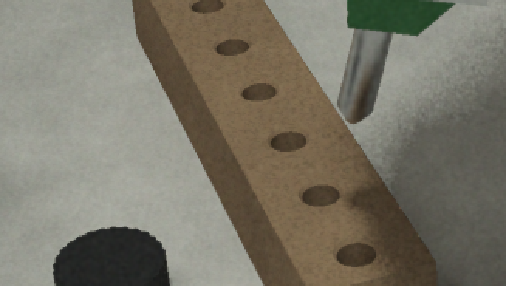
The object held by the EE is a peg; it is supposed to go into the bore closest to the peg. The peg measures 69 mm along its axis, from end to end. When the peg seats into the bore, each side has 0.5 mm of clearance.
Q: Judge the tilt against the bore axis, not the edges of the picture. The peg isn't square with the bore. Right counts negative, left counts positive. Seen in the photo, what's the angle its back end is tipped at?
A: -11.3°

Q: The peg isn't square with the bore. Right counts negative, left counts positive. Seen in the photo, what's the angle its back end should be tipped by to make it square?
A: 11.3°

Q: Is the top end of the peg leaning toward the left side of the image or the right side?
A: Right side

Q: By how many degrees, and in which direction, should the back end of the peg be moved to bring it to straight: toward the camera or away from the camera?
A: 18.4°, away from the camera

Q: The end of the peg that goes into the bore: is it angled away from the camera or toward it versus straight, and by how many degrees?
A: Away from the camera, 18.4°

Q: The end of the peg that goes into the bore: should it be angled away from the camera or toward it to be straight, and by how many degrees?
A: Toward the camera, 18.4°

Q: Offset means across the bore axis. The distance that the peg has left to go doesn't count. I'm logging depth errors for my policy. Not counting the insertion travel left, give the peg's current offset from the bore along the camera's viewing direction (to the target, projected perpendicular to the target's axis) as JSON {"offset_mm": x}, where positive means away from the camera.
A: {"offset_mm": 3.8}

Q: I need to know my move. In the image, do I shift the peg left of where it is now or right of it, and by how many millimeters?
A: Left of it, 1.4 mm
